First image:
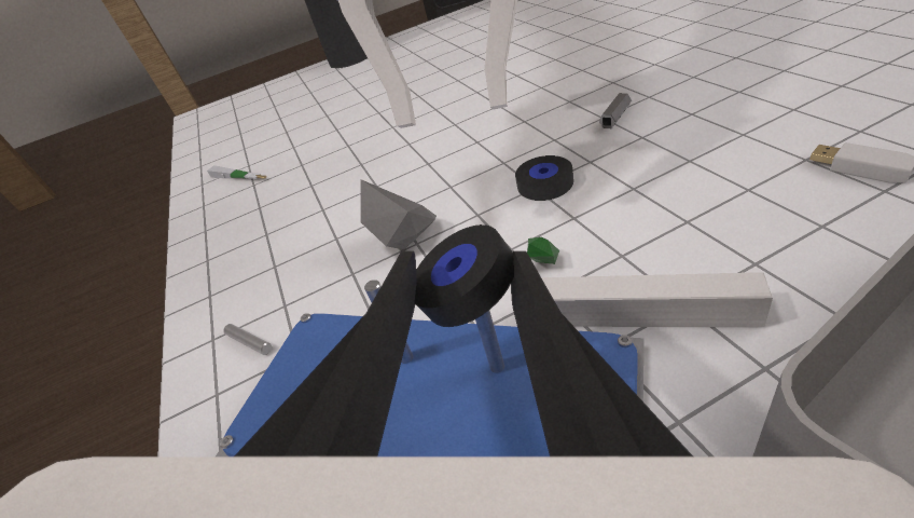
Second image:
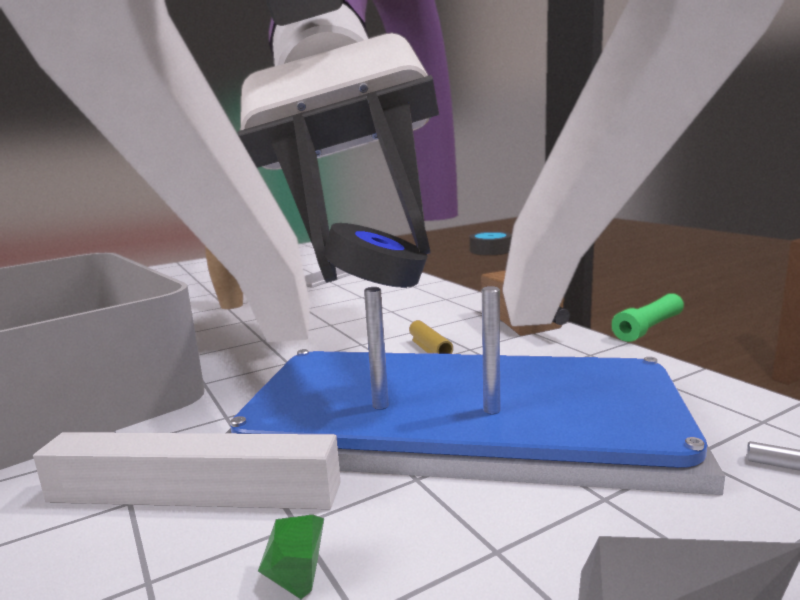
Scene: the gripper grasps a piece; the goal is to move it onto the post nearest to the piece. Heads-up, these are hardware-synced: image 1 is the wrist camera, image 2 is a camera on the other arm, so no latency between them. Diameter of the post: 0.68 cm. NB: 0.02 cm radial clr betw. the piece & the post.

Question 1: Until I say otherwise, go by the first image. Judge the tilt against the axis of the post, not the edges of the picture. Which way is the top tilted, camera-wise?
Away from the camera.
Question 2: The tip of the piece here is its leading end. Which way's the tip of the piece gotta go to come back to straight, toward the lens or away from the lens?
Away
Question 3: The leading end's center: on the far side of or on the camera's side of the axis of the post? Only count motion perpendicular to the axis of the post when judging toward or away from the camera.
Camera's side
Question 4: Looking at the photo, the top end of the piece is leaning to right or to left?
left
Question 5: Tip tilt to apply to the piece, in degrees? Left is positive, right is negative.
+20.1°
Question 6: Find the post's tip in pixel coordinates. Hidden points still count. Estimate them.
[475, 289]
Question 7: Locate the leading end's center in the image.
[471, 285]
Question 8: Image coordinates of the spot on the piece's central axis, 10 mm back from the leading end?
[456, 267]
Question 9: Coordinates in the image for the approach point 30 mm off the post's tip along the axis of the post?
[457, 228]
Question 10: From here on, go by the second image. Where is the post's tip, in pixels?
[372, 288]
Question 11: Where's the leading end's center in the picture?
[371, 268]
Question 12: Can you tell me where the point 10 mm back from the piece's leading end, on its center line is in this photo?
[378, 244]
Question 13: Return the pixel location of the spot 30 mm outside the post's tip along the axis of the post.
[366, 210]
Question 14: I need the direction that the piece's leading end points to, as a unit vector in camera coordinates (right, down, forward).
[-0.31, 0.91, 0.29]
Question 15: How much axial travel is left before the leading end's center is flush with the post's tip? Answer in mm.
6.9 mm
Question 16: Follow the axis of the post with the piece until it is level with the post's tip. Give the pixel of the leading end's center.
[372, 285]
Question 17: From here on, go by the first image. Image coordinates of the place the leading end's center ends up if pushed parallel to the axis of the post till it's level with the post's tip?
[475, 297]
